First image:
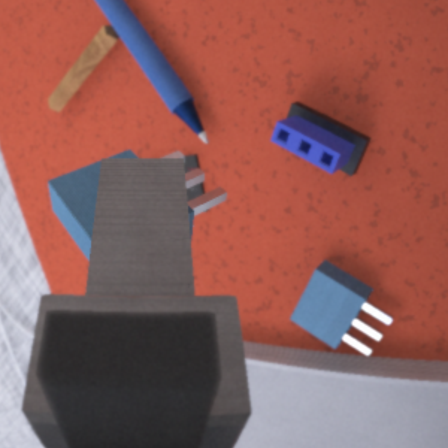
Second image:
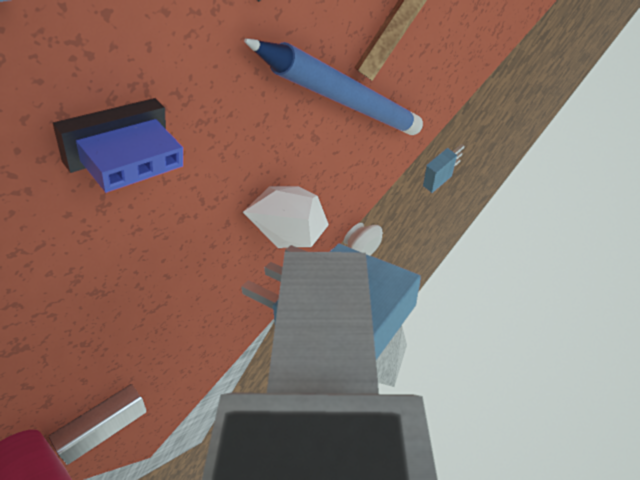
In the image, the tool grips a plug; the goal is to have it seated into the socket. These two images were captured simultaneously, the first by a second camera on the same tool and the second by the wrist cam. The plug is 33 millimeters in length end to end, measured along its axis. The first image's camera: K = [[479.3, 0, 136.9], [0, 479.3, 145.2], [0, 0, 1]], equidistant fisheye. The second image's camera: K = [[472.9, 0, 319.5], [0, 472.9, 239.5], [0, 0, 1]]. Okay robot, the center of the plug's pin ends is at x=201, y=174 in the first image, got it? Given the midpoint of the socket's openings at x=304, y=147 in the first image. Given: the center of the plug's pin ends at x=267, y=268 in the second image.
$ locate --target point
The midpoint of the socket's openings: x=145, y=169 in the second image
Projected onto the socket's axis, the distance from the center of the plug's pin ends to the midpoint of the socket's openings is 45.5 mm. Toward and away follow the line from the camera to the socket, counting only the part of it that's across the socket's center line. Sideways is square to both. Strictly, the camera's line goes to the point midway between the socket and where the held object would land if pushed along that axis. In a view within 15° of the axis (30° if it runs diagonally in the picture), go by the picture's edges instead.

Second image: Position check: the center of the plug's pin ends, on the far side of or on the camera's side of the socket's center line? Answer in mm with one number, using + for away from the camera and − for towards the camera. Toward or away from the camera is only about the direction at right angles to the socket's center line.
+2.3
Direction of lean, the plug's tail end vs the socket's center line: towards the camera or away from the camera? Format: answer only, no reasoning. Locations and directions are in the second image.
Towards
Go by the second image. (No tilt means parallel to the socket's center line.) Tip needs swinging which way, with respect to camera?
Toward the camera.
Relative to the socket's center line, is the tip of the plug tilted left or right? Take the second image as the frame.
Left
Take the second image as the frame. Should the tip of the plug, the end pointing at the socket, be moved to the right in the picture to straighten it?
Yes
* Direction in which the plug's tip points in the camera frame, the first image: [0.85, -0.33, 0.42]
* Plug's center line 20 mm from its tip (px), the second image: x=338, y=300
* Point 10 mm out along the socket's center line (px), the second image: x=164, y=191
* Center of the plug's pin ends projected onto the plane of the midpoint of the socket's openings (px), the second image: x=166, y=159
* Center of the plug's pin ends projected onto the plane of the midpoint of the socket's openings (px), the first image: x=286, y=140
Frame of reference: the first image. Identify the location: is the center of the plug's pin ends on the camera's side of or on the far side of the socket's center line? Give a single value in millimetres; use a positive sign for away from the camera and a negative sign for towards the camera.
+5.1
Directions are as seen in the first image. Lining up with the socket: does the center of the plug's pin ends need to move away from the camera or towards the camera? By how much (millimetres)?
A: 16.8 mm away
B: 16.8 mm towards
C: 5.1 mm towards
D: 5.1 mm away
C
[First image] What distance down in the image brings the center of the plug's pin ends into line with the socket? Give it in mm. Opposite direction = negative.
+4.1
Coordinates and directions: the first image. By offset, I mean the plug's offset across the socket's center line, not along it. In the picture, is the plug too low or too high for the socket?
It's too high in the picture.
